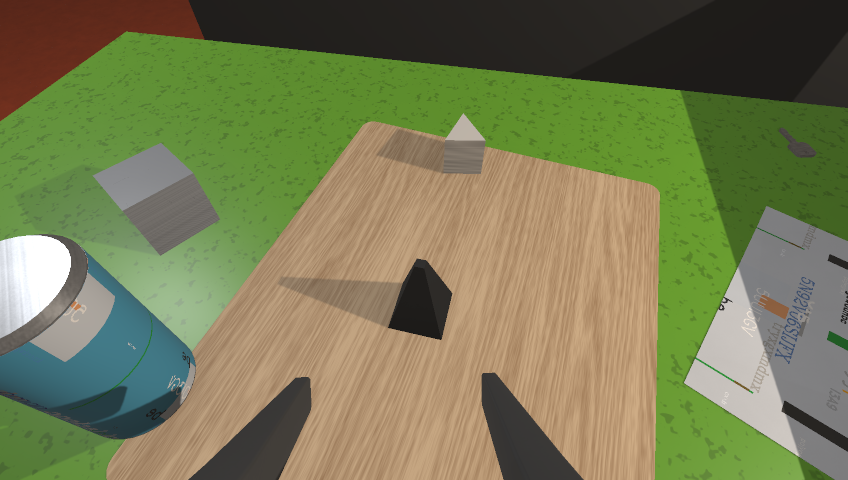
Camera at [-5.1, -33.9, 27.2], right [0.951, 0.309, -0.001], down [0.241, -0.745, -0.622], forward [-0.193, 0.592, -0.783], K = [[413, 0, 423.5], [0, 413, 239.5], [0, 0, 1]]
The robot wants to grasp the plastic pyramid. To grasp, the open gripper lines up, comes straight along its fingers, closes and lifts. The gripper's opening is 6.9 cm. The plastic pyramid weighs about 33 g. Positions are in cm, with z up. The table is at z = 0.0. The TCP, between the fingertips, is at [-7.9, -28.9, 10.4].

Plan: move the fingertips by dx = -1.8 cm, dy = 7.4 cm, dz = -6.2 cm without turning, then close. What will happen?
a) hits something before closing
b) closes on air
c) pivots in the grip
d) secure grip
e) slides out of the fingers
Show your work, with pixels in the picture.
Open fingertips: [361, 304] and [470, 302]
Their height above the table: 4.1 cm
Way in: clear.
Between the pads: nothing. They close 0.5 cm short of it.
Answer: b
